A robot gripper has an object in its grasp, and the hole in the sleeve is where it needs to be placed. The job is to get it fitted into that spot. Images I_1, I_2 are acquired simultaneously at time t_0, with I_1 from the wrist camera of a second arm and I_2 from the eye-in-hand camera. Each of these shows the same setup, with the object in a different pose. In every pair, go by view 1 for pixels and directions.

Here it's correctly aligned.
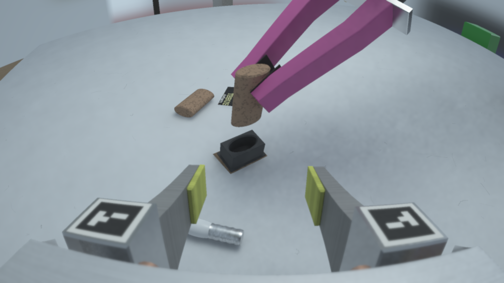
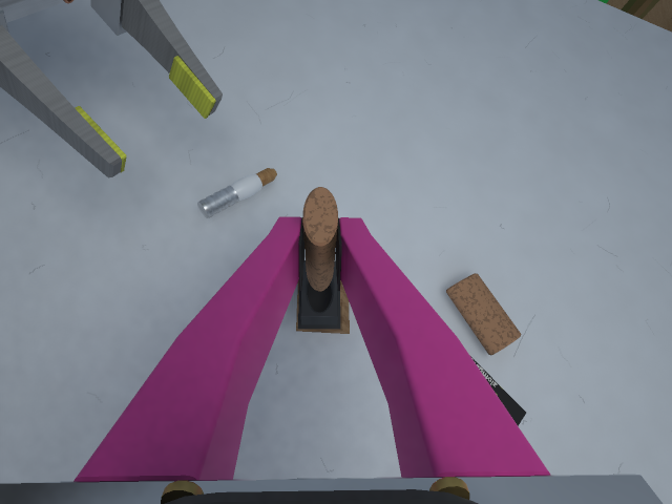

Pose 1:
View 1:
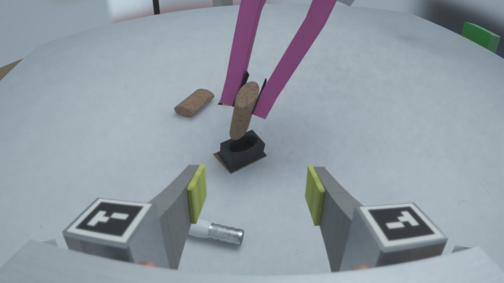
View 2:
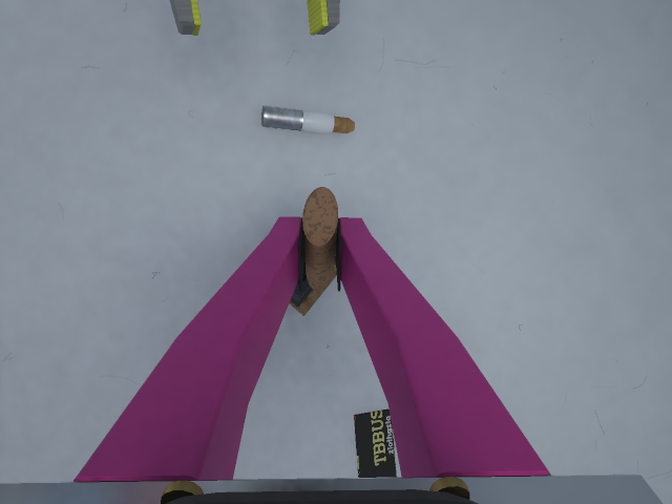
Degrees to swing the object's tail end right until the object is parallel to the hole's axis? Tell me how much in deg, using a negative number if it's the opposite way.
-3.9
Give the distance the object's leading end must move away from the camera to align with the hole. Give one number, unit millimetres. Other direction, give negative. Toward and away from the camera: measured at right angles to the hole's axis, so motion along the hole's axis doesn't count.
-6
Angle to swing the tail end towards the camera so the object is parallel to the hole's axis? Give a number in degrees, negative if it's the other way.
-14.1
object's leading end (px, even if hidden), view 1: (239, 127)
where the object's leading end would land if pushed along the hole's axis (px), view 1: (238, 137)
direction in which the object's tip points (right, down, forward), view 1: [-0.17, 0.45, 0.88]

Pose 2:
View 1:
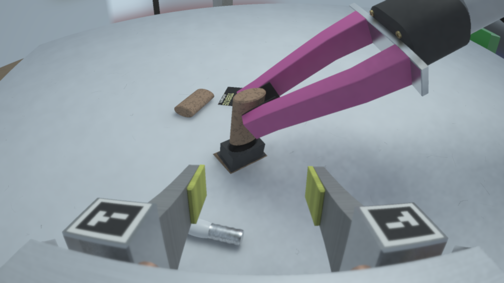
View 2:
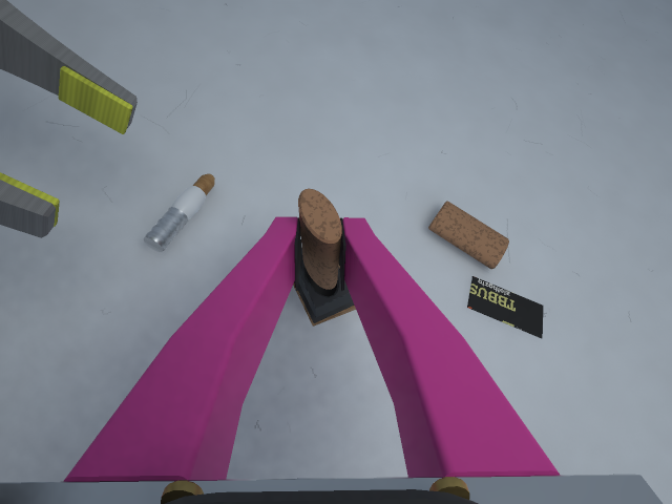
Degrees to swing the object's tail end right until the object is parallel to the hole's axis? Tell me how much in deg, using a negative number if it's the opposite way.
0.1
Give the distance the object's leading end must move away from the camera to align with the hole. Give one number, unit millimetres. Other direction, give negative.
0
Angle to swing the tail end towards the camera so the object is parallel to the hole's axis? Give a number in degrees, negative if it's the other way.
-0.3
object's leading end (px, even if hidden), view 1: (243, 137)
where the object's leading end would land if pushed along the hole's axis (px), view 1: (243, 143)
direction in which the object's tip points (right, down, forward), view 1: [-0.11, 0.66, 0.74]

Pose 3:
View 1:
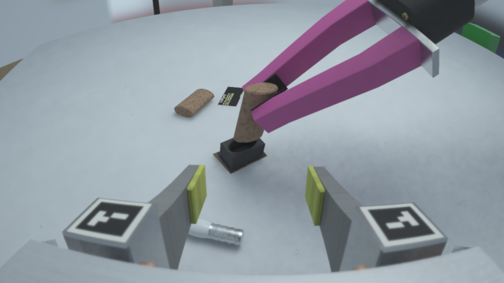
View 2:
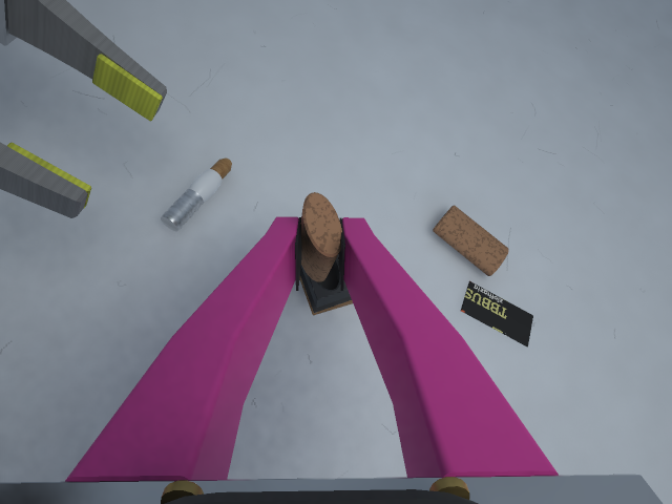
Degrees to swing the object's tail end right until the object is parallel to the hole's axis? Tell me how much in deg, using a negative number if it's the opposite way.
-5.5
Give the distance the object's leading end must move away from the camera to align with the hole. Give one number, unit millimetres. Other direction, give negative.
5
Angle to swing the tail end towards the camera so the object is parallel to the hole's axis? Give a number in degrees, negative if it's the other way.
5.8
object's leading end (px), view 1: (248, 136)
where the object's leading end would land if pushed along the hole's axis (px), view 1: (246, 148)
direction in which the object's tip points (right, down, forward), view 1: [-0.22, 0.72, 0.66]
